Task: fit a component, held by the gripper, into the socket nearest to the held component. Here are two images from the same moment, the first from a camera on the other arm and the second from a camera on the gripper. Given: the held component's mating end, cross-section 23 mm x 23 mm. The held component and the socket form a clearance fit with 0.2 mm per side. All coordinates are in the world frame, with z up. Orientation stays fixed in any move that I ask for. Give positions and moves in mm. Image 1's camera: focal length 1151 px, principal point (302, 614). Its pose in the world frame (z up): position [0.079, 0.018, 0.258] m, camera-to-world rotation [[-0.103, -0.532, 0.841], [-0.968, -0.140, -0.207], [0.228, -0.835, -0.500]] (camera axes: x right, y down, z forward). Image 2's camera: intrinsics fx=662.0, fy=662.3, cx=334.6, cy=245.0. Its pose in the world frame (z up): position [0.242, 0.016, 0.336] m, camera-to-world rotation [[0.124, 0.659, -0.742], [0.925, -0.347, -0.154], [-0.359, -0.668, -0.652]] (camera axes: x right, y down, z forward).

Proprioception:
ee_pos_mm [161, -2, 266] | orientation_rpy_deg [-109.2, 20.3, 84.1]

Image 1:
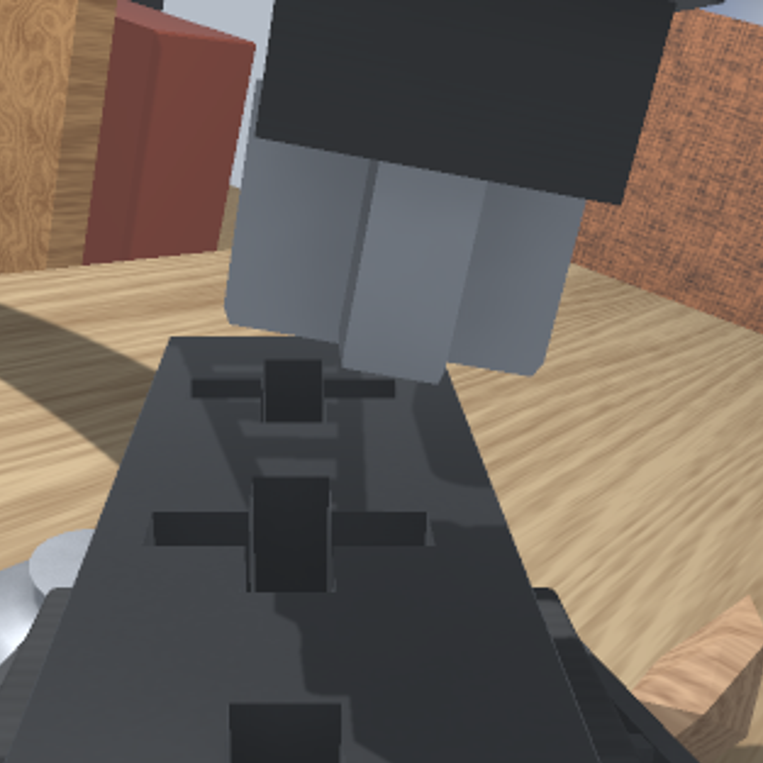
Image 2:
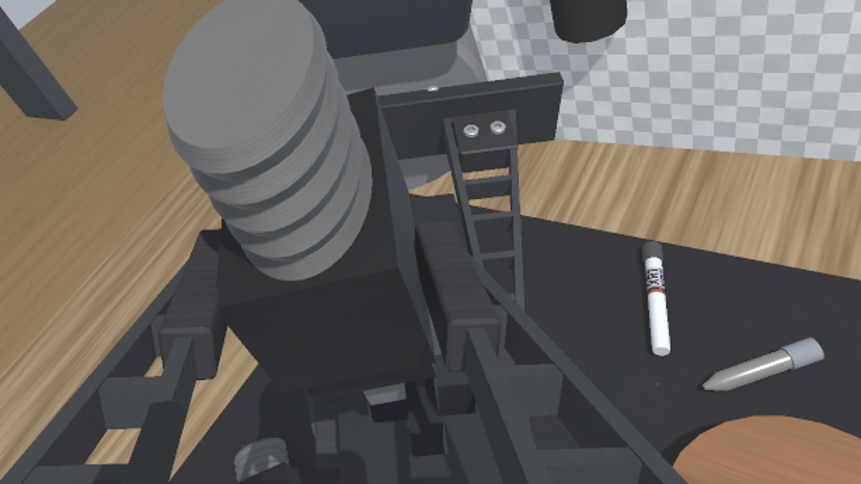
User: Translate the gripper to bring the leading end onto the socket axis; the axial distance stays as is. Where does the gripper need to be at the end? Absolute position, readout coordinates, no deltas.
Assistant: [165, 4, 264]

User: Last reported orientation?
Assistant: [-109.2, 20.3, 84.1]
